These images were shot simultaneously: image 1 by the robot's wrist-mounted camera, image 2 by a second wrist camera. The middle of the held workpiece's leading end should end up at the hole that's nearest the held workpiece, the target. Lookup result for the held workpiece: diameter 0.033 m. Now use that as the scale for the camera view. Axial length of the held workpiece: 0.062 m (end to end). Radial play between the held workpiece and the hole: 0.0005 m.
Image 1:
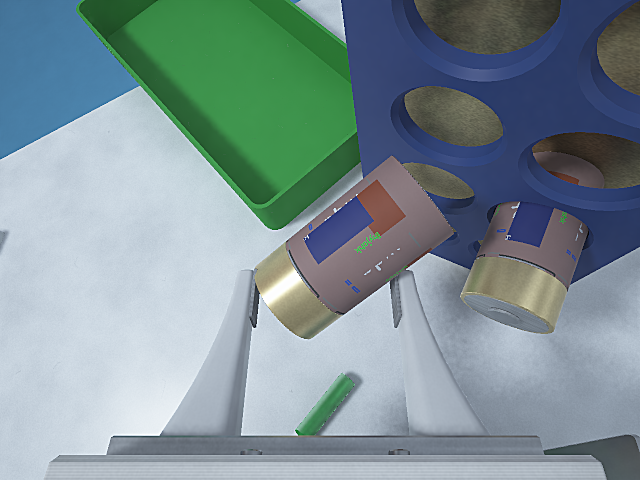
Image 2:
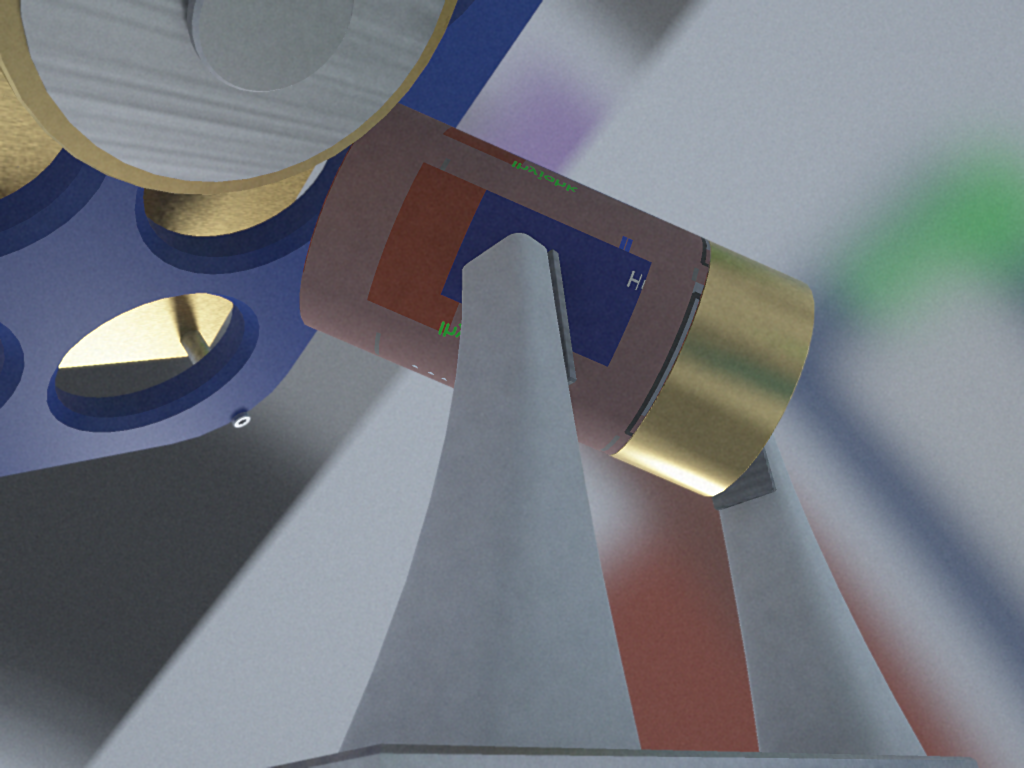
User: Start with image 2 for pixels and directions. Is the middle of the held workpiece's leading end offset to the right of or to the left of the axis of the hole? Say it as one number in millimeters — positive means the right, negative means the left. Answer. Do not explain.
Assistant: 8.2
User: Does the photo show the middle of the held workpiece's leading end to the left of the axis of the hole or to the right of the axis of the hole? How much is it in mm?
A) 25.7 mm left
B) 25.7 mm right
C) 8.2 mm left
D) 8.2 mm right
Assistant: D
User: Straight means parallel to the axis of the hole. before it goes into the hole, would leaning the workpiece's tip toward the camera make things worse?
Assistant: yes
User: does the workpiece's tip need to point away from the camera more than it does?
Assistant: yes
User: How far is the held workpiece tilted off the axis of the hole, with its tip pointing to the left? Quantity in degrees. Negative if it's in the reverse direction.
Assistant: 31
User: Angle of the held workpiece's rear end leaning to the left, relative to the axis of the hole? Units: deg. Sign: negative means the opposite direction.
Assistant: -31
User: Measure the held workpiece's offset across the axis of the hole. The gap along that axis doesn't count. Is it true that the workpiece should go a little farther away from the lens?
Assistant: Yes
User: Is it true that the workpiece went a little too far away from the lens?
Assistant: No
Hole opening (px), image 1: (445, 130)
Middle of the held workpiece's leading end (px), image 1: (423, 193)
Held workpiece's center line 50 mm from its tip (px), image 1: (308, 282)
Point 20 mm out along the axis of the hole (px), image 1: (421, 182)
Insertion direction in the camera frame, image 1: [0.45, -0.86, 0.23]
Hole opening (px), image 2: (261, 186)
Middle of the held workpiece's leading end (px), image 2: (352, 216)
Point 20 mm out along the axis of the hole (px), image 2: (327, 279)
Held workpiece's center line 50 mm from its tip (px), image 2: (678, 358)
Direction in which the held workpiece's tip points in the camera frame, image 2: [-0.92, -0.39, -0.04]
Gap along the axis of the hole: 18.2 mm
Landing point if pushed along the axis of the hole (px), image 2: (287, 130)
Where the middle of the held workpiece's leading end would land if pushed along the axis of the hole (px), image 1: (443, 149)
